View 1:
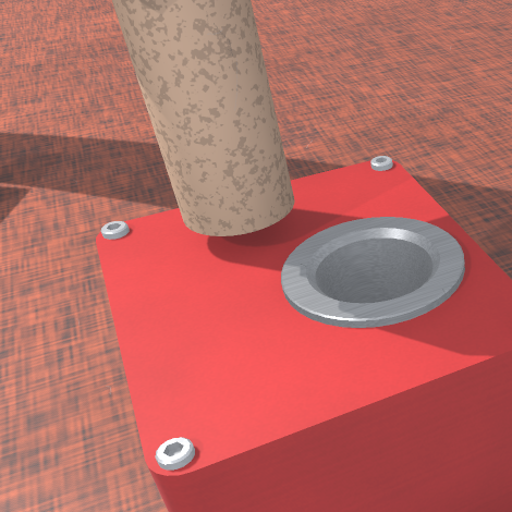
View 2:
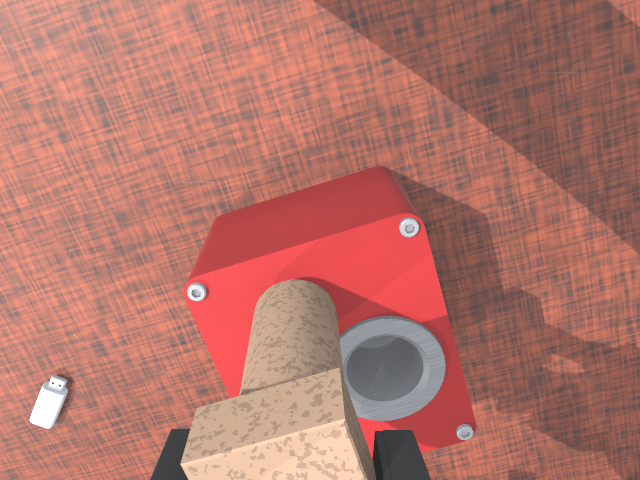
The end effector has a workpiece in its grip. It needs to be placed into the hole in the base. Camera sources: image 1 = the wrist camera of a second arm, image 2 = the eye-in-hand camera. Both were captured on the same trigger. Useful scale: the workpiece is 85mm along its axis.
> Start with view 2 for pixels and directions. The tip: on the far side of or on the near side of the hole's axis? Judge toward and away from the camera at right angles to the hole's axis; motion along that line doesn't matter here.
near side
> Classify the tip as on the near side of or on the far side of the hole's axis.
near side
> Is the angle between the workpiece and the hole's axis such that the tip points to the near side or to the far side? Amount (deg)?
far side, 1°
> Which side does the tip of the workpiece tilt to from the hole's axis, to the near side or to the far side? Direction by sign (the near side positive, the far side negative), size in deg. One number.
-1
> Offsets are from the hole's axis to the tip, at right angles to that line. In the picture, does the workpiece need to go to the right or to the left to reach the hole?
It needs to go to the right.
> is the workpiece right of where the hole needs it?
no
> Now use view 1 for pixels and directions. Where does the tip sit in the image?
(239, 208)
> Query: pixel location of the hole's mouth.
(373, 262)
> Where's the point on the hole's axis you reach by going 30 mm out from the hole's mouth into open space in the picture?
(357, 157)
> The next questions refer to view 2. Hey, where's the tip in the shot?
(295, 317)
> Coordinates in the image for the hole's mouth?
(385, 372)
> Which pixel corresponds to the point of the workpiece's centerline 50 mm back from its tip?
(292, 404)
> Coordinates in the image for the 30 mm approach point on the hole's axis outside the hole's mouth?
(398, 424)
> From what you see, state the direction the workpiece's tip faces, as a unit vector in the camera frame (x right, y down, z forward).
[-0.03, -0.35, 0.94]
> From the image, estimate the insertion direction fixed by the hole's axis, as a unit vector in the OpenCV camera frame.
[-0.03, -0.36, 0.93]
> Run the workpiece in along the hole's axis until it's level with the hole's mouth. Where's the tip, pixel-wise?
(295, 310)
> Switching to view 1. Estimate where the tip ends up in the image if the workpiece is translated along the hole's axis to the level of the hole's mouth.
(243, 223)
